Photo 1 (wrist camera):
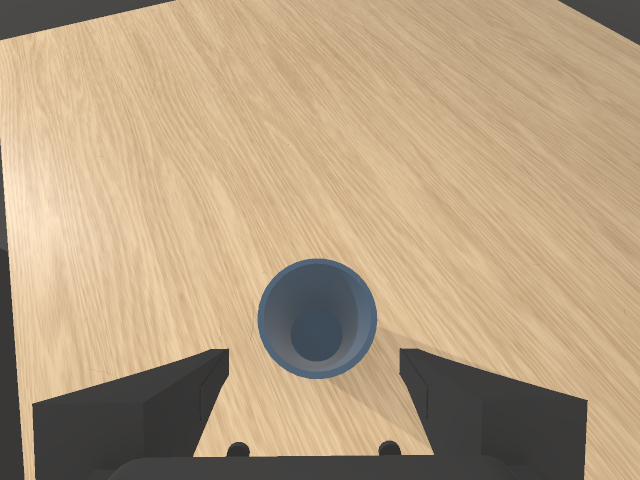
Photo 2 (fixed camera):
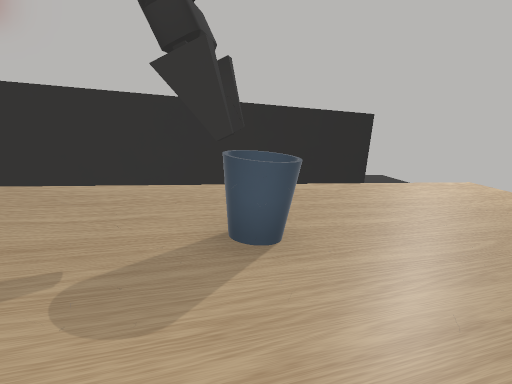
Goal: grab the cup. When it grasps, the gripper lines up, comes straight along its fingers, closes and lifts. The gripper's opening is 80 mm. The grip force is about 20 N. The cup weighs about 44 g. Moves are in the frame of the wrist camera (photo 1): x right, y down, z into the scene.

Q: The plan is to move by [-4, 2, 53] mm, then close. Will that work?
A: Yes.

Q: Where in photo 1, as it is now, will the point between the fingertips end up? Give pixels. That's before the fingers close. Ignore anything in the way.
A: [309, 330]

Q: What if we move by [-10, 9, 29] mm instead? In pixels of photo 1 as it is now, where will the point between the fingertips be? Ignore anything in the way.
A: [297, 356]

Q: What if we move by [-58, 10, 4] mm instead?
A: [196, 379]
